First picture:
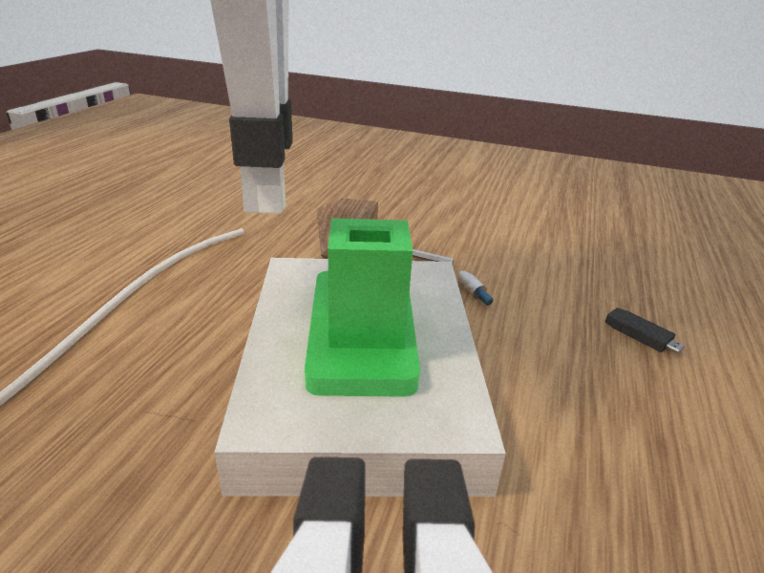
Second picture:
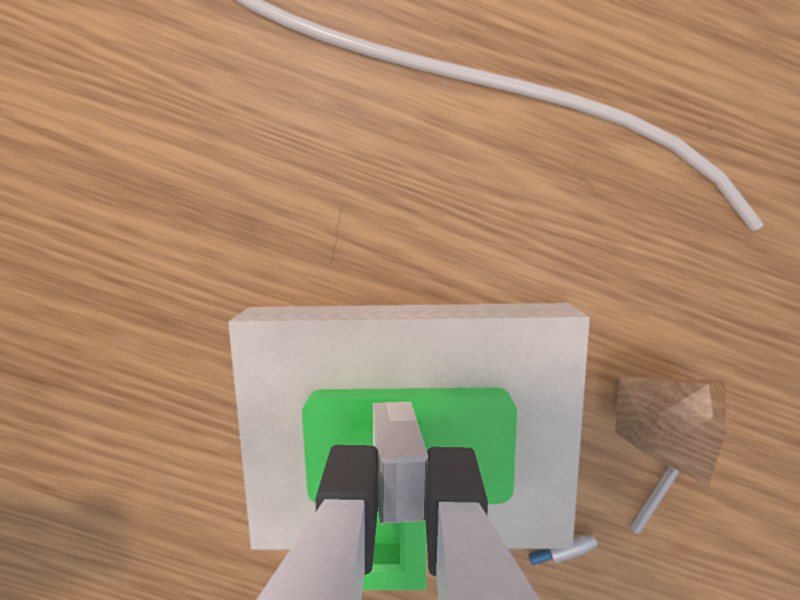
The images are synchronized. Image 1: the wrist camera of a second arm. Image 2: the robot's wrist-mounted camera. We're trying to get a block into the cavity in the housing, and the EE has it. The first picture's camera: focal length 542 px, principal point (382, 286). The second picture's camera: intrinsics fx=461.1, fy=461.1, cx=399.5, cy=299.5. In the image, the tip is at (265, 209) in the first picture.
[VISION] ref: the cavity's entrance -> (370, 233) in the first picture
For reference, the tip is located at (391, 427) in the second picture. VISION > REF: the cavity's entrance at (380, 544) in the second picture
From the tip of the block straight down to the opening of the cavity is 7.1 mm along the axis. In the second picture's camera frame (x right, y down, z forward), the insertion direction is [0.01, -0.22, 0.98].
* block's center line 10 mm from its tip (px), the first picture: (263, 184)
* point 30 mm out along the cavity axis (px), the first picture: (372, 160)
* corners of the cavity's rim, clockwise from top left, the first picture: (349, 227), (389, 228), (391, 240), (349, 239)
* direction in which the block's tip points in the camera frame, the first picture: [-0.03, 0.91, 0.42]
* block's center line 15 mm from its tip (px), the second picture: (397, 458)
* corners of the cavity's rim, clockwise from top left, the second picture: (360, 520), (399, 520), (400, 568), (362, 568)
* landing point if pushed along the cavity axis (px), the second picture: (392, 415)
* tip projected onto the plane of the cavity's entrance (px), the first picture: (266, 226)
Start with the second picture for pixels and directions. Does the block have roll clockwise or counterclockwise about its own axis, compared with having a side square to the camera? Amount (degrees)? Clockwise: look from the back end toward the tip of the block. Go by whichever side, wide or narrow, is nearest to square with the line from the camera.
11° clockwise
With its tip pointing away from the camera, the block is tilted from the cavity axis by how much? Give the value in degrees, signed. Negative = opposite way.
1
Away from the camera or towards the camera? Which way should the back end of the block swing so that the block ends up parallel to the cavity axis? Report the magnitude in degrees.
1° away
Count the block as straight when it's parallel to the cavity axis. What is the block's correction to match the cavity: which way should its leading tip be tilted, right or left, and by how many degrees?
Right, 7 degrees
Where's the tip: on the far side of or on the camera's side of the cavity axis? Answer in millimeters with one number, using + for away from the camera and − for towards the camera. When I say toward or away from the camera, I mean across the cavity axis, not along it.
-41.8
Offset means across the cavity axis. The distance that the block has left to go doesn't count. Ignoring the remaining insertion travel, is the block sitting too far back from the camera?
No.
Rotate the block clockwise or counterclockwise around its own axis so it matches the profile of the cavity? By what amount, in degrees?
2° counterclockwise
